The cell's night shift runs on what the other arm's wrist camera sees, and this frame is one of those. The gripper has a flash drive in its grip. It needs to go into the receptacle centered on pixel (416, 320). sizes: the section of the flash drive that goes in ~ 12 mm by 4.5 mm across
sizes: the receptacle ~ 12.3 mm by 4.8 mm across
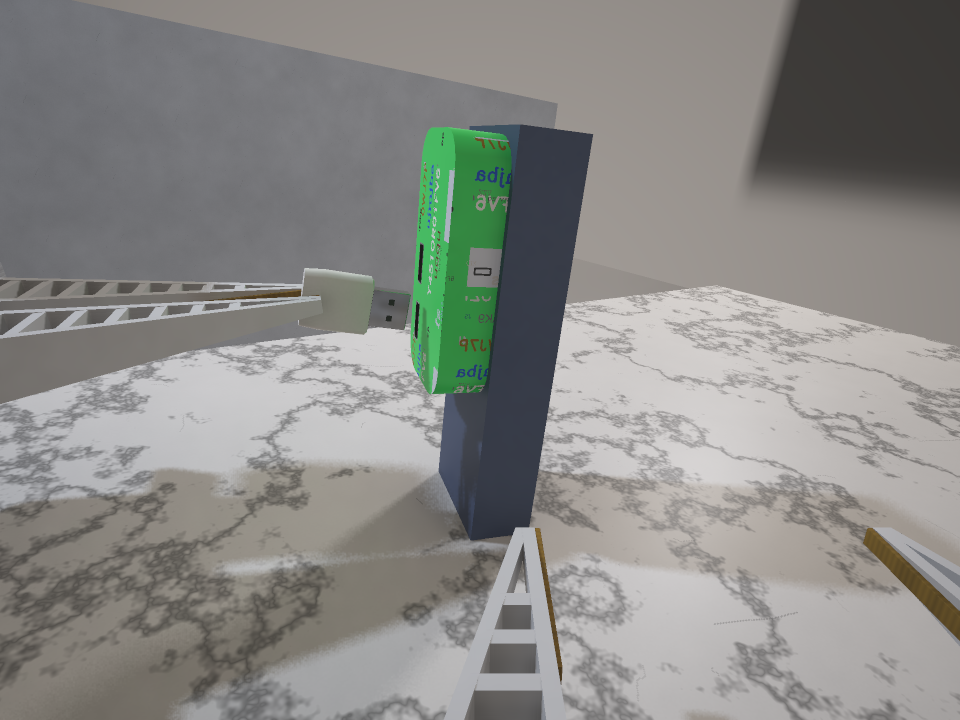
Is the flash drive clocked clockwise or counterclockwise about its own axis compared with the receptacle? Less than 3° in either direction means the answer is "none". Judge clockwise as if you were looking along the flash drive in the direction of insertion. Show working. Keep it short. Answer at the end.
Across its leading end, its midline runs from (403, 328) to (409, 292)
Matched to the receptacle, that would run from (403, 328) to (409, 292)
So it's rolled about 0°
So: none

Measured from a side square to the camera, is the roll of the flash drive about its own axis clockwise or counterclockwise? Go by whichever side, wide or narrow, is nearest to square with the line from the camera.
clockwise

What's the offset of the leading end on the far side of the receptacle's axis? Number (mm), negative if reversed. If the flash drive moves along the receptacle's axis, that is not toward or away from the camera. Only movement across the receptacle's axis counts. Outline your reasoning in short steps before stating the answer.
Leading end at (406, 310), receptacle at (416, 320)
Gap along the axis ≈ 5.5 mm
Pushed straight in, it lands at (423, 311)
Its miss has a component of 6.3 px to the near side
Scale that way ≈ 0.68 px/mm
Offset = 6.3 / 0.68 = 9.3 mm
So: -9.3

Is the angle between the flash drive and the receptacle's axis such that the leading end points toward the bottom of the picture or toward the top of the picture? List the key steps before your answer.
Leading end at (406, 310)
20 mm back along its center line: (343, 302)
If it were straight, that would be at (342, 310)
The difference has a component of 7.6 px toward the top of the picture
At about 3.24 px/mm, that's 7.6 / 3.24 = 2.3 mm
Its tail end leans asin(2.3 / 20) = 7° that way, so its leading end points toward the bottom of the picture
So: down

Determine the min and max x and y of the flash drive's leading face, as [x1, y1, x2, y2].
[401, 291, 411, 330]

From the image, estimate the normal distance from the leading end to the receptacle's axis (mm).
9.7
